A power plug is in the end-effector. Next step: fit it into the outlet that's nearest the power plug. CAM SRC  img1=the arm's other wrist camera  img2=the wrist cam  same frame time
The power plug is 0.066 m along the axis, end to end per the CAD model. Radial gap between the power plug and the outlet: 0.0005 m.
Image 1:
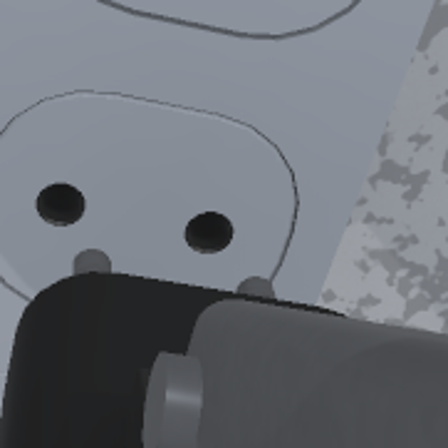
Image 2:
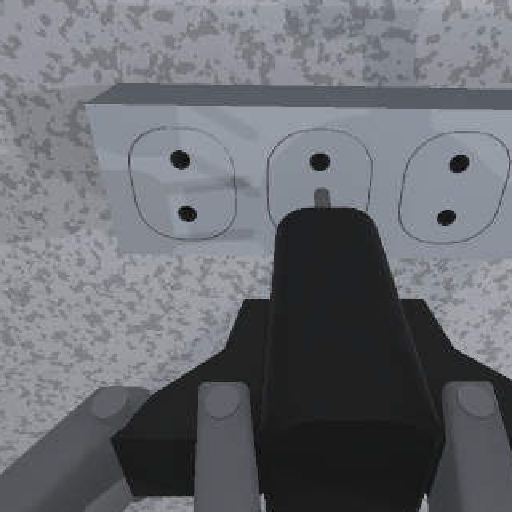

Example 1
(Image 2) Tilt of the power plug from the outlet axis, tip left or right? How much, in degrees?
0°

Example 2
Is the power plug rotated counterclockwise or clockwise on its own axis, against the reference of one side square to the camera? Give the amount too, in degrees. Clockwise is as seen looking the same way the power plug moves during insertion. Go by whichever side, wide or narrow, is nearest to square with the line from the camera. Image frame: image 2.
6° clockwise

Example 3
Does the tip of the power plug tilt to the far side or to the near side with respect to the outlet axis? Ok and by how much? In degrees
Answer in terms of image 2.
0°

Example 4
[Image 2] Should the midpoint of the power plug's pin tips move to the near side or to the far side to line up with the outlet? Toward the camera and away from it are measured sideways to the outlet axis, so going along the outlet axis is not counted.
Near side

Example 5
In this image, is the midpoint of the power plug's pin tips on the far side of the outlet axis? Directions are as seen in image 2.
Yes

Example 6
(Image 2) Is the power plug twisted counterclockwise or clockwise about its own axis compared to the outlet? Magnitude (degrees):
1° counterclockwise

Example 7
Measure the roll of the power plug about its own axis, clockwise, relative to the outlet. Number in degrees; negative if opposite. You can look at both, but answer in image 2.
-1
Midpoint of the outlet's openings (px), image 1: (135, 219)
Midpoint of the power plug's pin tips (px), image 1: (173, 276)
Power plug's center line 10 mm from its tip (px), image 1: (180, 329)
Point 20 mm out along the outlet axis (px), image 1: (142, 313)
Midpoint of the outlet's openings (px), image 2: (318, 190)
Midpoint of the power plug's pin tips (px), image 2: (320, 222)
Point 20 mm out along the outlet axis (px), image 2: (322, 227)
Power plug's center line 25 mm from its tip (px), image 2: (326, 283)
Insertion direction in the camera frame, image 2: [0.00, -0.47, 0.88]
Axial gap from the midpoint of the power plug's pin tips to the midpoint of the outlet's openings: 0.0119 m
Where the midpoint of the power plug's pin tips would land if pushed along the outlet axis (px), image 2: (318, 201)
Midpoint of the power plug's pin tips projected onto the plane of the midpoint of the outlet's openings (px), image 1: (166, 223)

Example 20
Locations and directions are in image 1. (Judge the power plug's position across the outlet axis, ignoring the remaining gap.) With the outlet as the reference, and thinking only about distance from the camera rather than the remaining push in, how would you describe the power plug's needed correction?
Closer to the camera

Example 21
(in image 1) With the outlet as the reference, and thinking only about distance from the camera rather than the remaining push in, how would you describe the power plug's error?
Further from the camera than the target
